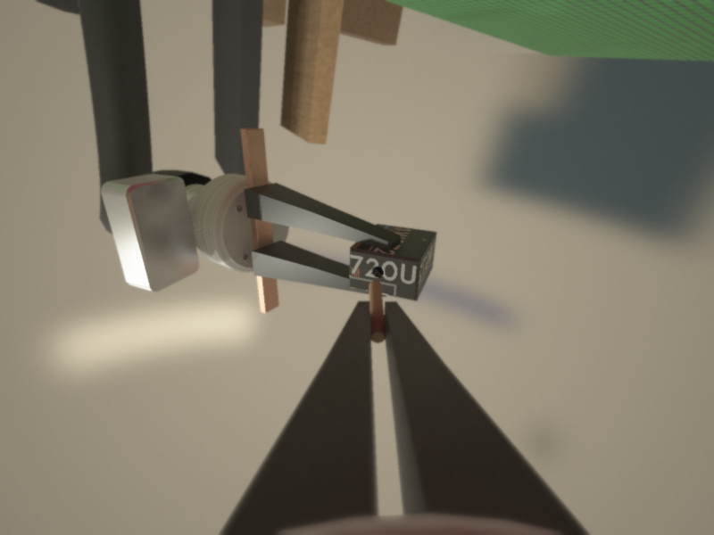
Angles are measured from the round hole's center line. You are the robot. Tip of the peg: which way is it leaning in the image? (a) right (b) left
b
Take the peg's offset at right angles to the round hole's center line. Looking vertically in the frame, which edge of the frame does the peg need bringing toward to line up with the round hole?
The bottom edge
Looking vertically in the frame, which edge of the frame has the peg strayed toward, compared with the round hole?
The top edge
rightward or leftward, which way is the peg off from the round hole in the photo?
rightward
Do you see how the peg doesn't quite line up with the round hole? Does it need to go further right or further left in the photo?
It needs to go further left.
